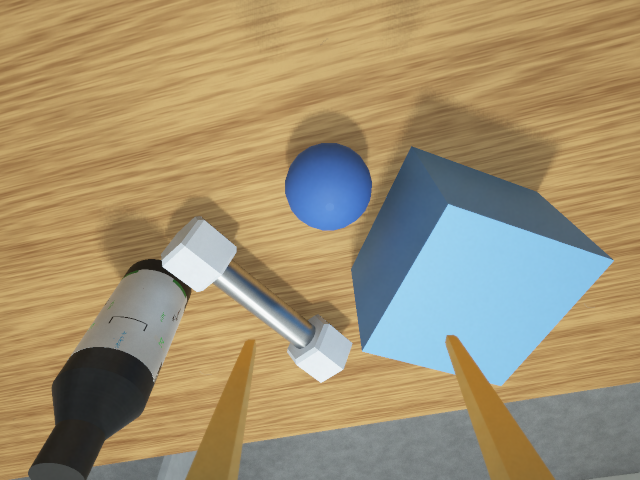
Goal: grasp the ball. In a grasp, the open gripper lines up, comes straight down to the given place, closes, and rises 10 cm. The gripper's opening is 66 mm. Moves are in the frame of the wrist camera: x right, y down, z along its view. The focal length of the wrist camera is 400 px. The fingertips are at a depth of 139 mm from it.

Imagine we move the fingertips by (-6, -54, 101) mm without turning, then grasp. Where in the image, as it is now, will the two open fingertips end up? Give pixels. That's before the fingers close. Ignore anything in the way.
(272, 210) and (382, 207)

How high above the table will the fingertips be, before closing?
62 mm

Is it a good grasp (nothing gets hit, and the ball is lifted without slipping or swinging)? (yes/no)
no
